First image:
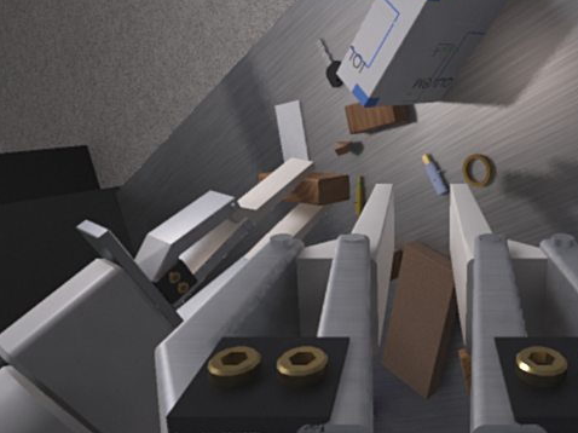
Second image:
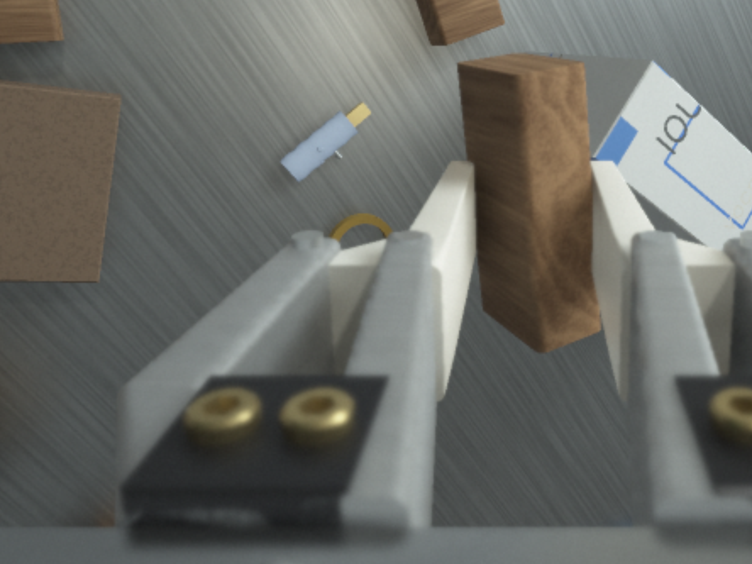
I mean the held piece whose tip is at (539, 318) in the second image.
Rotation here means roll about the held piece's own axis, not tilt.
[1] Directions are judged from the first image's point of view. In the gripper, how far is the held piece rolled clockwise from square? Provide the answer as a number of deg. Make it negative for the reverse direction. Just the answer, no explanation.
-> 31
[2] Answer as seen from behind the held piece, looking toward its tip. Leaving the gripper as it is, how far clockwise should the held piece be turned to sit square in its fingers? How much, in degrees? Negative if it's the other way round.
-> 31
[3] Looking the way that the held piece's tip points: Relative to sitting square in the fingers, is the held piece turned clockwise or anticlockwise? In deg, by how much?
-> anticlockwise, 31 deg
